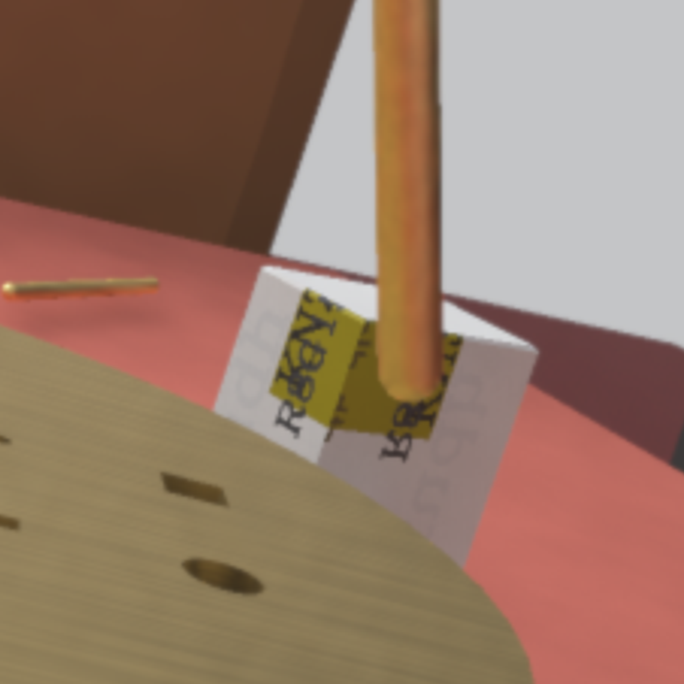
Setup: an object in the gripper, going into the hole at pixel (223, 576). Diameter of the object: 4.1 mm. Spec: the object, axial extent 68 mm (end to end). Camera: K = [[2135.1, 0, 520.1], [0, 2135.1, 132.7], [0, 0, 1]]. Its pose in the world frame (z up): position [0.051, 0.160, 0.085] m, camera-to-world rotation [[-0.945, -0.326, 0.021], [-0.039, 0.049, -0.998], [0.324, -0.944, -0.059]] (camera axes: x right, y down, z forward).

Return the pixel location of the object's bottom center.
[410, 399]
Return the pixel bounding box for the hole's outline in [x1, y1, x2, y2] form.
[182, 558, 264, 594]
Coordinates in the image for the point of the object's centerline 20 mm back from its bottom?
[407, 84]
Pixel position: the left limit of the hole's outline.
[182, 562]
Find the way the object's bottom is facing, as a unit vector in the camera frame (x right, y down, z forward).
[0.00, 0.98, 0.21]
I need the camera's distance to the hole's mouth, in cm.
13.5 cm
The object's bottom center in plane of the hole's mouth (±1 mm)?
No
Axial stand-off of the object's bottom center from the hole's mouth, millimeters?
14 mm
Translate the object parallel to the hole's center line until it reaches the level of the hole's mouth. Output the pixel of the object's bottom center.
[341, 602]
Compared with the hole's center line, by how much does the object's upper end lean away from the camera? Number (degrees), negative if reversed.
-8.8
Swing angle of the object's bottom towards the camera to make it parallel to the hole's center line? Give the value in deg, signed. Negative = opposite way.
+8.8
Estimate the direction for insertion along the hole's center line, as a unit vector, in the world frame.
[0.00, 0.00, -1.00]
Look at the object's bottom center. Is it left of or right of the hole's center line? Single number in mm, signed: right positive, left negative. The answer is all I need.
+7
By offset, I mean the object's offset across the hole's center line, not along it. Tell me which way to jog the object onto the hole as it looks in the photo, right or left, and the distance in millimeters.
Left, 7 millimeters
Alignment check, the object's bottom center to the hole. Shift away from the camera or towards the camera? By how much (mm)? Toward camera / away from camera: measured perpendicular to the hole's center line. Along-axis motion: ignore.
Towards, 3 mm
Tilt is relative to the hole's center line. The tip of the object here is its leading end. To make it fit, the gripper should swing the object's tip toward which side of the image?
Left
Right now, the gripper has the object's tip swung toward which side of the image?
Right
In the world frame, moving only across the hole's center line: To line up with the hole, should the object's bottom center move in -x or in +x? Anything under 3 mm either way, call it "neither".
+x
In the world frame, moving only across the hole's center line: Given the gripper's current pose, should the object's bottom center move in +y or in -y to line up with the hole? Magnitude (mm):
+y, 3 mm
